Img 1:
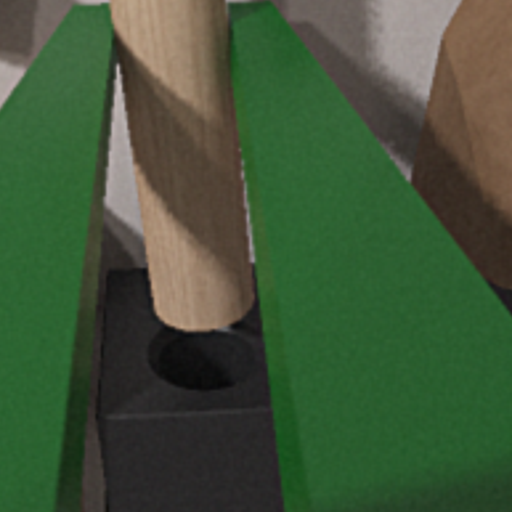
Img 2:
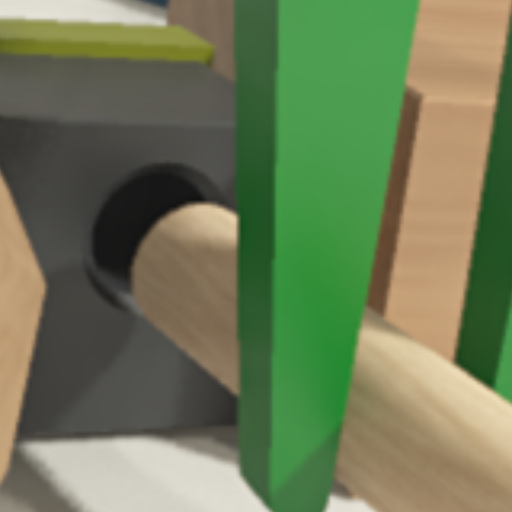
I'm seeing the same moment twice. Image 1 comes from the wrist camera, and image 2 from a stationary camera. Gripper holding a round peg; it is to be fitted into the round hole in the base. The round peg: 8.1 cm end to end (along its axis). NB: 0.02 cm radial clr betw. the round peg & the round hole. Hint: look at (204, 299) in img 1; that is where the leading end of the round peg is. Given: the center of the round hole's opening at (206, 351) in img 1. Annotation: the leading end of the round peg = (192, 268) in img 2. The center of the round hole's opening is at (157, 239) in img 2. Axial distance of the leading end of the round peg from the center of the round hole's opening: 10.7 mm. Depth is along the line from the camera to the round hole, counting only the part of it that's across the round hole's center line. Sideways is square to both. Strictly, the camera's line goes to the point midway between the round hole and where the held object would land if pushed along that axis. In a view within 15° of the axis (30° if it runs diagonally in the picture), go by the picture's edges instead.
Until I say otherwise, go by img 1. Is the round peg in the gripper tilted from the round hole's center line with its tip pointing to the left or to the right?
right
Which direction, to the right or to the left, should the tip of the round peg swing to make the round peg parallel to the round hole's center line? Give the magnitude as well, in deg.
3° left
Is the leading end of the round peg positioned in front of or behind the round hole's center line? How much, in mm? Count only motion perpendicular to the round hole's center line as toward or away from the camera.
0.1 mm in front
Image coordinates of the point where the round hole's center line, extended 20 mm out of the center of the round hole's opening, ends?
(201, 251)
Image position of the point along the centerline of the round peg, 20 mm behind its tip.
(191, 192)
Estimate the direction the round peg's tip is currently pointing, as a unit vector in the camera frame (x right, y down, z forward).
[0.10, 0.93, 0.36]
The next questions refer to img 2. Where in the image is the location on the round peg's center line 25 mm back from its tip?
(299, 350)
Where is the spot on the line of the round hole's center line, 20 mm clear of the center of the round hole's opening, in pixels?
(226, 297)
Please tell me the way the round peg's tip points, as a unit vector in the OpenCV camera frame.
[-0.46, -0.26, 0.85]
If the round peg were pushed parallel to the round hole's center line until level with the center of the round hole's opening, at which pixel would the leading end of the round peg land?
(157, 238)
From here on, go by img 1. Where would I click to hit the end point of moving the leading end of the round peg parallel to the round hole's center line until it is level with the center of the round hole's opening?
(206, 351)
